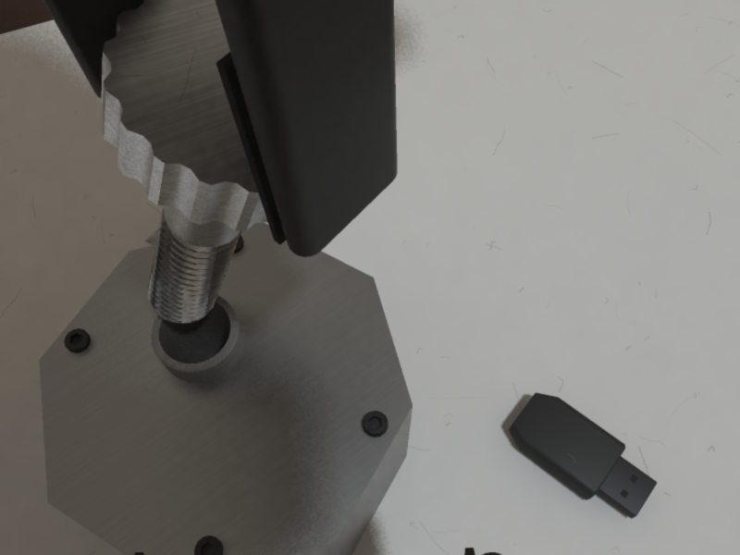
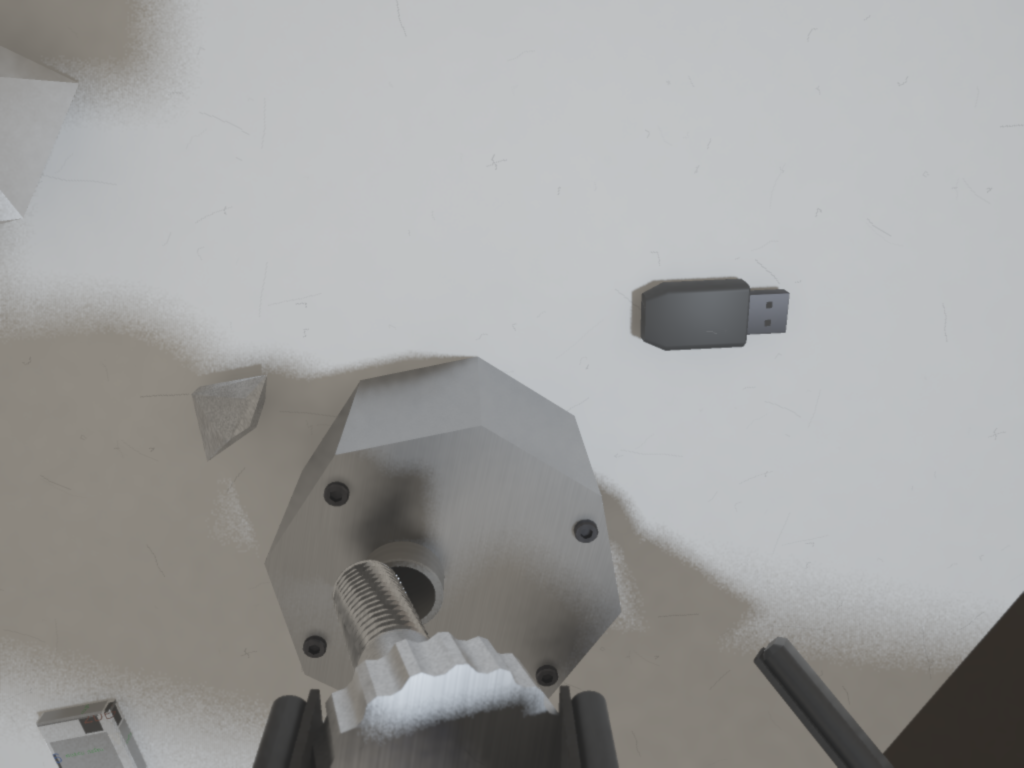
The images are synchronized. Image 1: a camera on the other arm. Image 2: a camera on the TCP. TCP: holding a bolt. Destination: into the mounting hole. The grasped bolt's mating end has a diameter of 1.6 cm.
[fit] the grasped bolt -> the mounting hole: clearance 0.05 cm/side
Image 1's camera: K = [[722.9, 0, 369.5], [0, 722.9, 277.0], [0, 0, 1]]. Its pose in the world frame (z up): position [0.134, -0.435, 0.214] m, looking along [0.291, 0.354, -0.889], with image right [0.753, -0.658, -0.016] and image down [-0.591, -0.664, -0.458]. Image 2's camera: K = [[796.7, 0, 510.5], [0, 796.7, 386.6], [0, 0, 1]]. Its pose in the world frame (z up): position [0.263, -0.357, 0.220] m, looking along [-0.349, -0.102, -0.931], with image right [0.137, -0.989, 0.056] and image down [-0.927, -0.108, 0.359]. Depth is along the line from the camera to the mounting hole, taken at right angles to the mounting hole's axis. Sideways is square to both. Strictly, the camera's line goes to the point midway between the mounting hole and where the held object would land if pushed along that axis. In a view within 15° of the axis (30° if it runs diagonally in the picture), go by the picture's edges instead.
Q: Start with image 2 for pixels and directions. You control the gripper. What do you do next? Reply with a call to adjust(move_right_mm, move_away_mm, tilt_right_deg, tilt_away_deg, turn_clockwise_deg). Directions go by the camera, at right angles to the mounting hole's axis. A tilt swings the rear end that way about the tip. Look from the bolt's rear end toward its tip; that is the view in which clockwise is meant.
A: adjust(8.4, 2.3, -13, 16, 0)
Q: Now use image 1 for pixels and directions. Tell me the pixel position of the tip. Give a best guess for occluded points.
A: [181, 294]
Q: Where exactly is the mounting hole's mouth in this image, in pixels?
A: [194, 329]
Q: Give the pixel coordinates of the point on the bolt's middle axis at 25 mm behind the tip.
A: [195, 246]
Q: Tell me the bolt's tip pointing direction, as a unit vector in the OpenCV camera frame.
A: [-0.33, 0.42, 0.84]
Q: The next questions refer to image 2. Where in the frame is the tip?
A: [365, 590]
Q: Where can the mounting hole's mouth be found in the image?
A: [400, 596]
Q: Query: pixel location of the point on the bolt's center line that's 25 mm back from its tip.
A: [384, 635]
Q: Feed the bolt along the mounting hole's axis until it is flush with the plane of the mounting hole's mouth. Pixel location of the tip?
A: [366, 583]
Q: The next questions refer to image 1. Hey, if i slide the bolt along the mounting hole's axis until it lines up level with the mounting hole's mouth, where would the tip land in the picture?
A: [184, 299]
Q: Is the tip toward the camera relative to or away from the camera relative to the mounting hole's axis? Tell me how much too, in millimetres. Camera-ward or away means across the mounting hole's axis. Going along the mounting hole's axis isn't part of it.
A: away, 9 mm
